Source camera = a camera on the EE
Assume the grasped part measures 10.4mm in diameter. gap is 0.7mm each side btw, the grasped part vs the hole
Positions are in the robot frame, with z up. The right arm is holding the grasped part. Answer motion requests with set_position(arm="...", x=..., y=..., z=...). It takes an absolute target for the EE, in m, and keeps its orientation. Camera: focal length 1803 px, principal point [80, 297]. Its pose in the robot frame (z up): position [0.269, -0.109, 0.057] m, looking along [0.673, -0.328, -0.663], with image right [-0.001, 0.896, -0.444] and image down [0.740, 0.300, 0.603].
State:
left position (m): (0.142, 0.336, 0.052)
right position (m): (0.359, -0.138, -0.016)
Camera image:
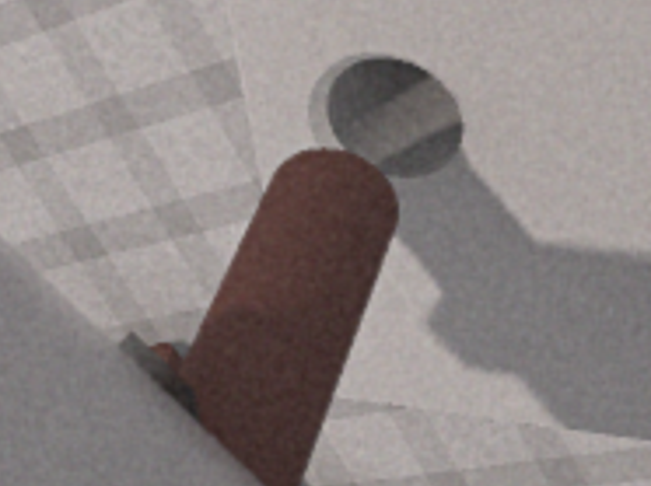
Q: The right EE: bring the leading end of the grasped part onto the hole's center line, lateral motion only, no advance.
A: set_position(arm="right", x=0.359, y=-0.137, z=-0.016)
